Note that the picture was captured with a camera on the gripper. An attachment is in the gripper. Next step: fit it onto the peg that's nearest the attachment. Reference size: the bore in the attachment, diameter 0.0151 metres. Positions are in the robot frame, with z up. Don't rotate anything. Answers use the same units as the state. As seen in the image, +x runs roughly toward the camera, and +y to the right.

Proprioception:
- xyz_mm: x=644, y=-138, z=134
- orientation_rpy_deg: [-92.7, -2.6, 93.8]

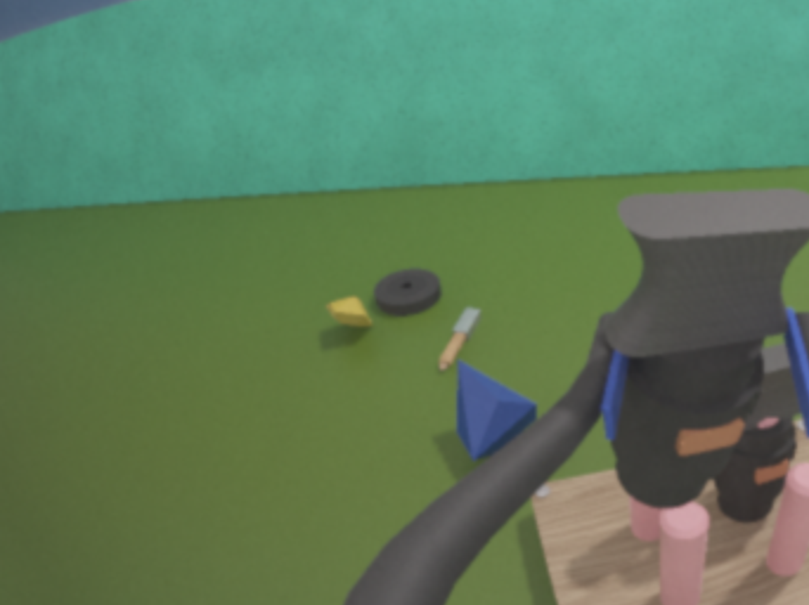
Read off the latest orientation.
[-92.7, -2.6, 93.8]
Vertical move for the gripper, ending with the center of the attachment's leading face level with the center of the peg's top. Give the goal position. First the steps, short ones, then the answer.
Now at x=644, y=-138, z=134
Move by x=0, y=0, z=-26
x: 644 + 0 = 644
y: -138 + 0 = -138
z: 134 - 26 = 108
=> x=644, y=-138, z=108
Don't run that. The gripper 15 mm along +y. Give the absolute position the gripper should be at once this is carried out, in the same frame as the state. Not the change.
x=644, y=-123, z=134
